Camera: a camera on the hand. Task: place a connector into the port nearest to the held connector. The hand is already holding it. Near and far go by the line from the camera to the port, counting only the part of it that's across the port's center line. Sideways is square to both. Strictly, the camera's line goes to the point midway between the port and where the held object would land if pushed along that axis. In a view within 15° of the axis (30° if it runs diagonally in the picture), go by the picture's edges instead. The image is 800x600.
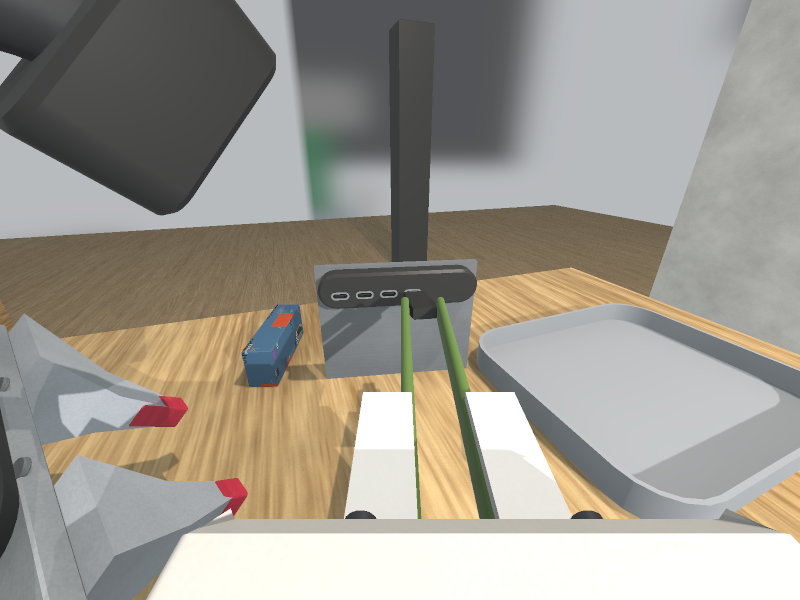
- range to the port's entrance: 19.9 cm
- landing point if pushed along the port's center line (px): (409, 286)
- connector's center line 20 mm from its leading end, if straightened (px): (418, 307)
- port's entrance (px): (412, 292)
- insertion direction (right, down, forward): [-0.12, -0.41, 0.90]
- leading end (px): (412, 293)

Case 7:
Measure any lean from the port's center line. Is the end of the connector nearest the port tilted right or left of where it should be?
left

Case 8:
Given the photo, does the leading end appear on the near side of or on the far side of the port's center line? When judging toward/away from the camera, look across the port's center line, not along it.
near side

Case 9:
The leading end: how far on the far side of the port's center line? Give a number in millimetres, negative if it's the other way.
-4.6

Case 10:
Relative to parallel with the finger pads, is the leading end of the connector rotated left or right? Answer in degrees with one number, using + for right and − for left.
-8

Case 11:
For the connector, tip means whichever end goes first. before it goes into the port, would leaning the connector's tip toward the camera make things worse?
no
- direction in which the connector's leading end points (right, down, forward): [-0.13, -0.30, 0.95]
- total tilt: 7 deg
